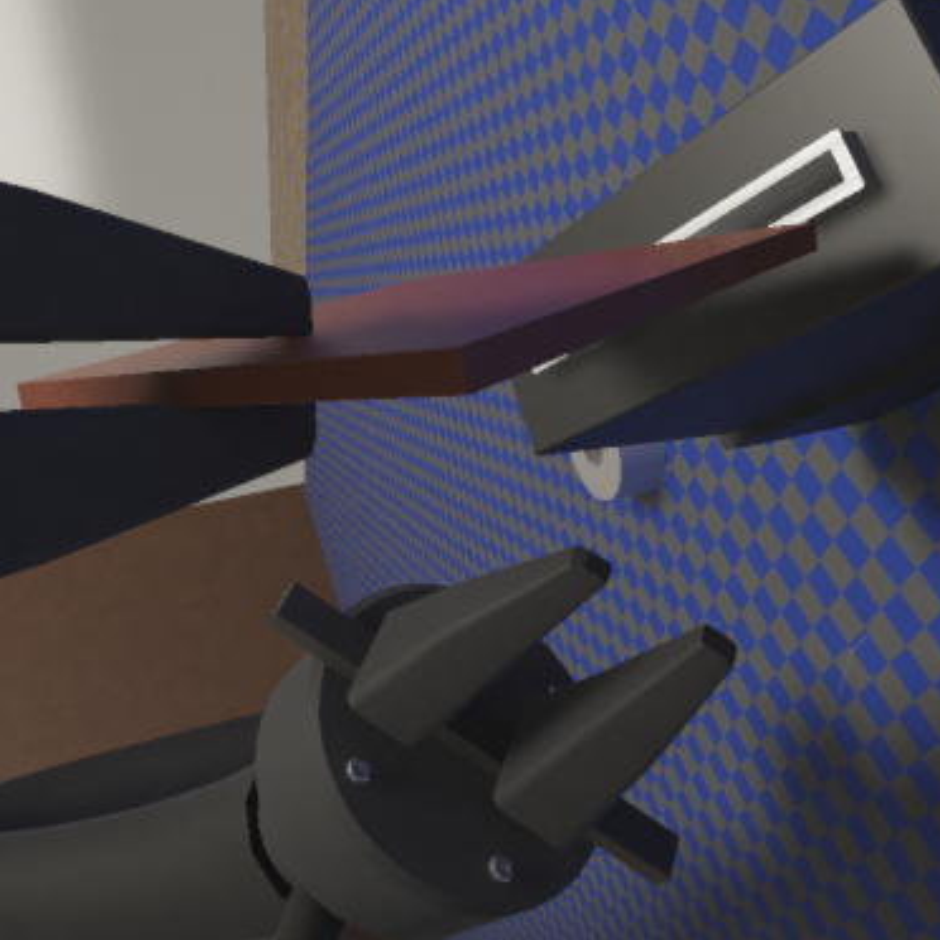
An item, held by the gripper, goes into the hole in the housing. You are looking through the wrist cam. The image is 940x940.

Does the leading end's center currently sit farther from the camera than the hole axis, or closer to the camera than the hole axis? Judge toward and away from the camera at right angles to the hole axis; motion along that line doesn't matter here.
closer

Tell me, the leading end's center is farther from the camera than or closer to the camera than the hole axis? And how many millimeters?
1.7 mm closer

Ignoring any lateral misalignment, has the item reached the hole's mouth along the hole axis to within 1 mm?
no

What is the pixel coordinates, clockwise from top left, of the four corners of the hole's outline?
x=528, y=335, x=830, y=148, x=846, y=181, x=537, y=361

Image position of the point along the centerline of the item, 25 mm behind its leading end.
x=505, y=291

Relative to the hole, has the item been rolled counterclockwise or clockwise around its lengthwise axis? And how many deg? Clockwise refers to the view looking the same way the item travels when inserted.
21 deg clockwise

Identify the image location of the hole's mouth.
x=661, y=271

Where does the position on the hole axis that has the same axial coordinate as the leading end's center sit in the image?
x=581, y=272

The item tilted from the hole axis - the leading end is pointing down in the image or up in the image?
up

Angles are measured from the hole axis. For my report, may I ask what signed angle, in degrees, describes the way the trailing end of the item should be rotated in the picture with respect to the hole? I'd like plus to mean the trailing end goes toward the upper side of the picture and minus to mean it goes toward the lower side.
+8°

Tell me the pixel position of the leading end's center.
x=589, y=265

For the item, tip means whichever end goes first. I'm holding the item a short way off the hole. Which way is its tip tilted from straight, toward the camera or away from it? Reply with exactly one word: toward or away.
away

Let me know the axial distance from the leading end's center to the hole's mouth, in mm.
17.4

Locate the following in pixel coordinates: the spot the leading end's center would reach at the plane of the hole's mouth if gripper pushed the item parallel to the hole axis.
x=669, y=264

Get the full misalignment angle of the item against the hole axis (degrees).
20
